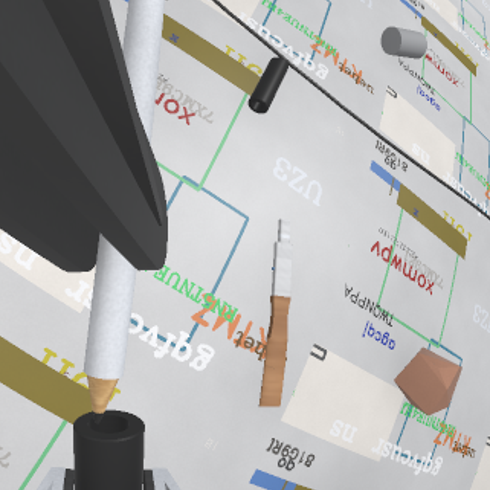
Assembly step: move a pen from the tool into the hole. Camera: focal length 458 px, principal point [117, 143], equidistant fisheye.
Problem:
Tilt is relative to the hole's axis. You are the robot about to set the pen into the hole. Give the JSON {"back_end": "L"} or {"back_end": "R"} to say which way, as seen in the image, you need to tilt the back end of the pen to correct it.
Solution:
{"back_end": "L"}
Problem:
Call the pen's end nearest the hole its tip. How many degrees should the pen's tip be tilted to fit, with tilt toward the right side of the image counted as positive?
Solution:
6°
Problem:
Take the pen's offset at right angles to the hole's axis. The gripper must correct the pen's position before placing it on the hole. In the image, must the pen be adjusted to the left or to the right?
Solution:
To the right
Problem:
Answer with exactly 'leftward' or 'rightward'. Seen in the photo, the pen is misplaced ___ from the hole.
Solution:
leftward
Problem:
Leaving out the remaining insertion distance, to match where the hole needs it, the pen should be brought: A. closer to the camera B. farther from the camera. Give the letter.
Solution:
B
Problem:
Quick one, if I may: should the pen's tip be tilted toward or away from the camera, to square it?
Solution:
Away
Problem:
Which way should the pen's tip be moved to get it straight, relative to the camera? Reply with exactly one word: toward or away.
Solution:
away
